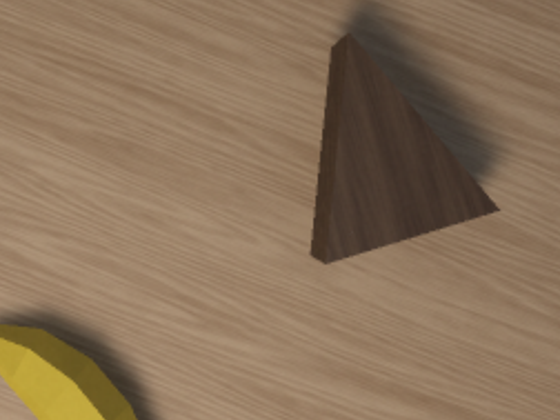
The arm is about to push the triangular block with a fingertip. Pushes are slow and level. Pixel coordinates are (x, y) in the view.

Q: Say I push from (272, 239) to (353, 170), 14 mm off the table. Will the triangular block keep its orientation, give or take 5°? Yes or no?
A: Yes
